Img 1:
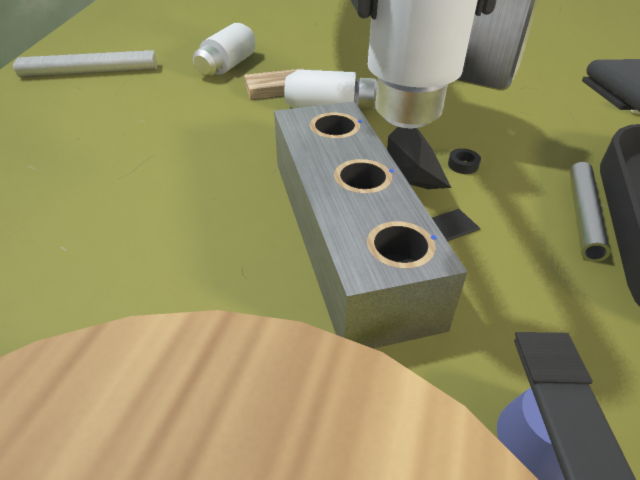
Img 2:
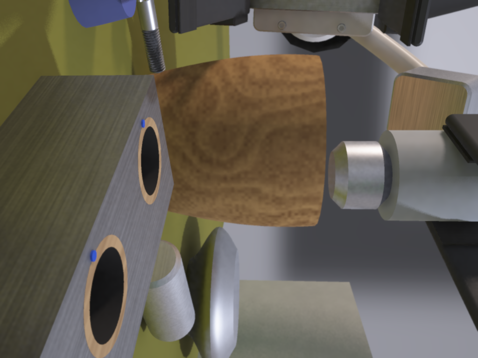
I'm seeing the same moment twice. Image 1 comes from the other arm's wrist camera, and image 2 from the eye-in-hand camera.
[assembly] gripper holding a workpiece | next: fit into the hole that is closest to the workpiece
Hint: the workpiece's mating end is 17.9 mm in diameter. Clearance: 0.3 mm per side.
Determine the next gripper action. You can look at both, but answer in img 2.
Move the workpiece 3 mm up in the image and 2 mm closer to the camera. Then guide it straight in.
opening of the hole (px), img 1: [401, 243]
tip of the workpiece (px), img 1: [407, 116]
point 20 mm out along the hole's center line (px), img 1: [408, 197]
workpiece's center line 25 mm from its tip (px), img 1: [421, 21]
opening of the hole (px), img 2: [150, 161]
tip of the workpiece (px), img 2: [331, 175]
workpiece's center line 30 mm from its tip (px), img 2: [447, 175]
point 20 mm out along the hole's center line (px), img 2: [225, 161]
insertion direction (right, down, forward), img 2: [-1.00, -0.01, 0.06]
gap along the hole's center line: 48 mm
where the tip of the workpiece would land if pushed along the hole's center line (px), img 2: [152, 174]
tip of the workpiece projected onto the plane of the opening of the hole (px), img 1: [389, 244]
